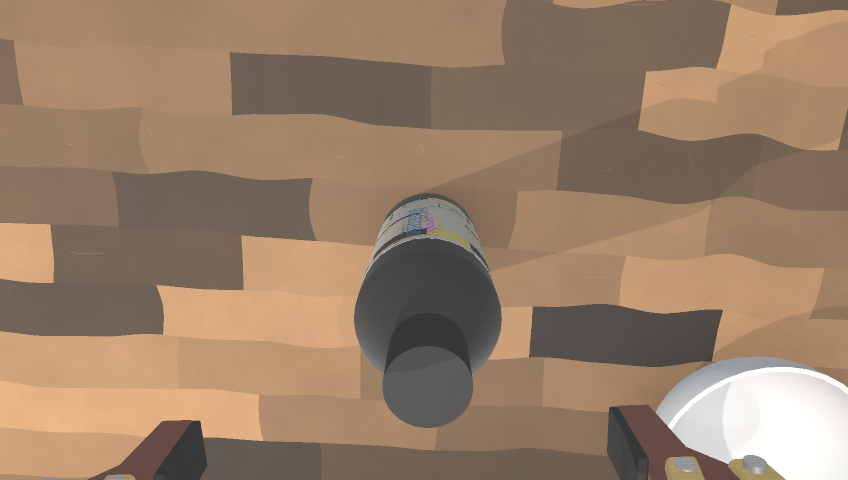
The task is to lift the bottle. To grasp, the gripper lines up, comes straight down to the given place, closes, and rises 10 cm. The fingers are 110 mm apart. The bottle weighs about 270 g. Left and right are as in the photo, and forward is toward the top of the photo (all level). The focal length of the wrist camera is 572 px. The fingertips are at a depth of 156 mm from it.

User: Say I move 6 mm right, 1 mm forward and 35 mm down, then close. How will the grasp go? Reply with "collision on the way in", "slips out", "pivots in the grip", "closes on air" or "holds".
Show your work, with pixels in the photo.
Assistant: Open fingertips: [262, 376] and [593, 365]
Their height above the table: 161 mm
Way in: clear.
The fingers overlap it by 14 mm from their tips.
Width at the pads: 27 mm
Once gripped, the pads press on it head-on.
Weight: about 270 g
Center of mass: [427, 280], 2 mm horizontally from the middle of where it's gripped
The pads can hold that.
Answer: holds

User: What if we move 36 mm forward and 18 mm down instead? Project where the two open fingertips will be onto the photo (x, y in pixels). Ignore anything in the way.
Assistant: [215, 296] and [598, 282]

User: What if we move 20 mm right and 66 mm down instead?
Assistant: [320, 340] and [607, 330]
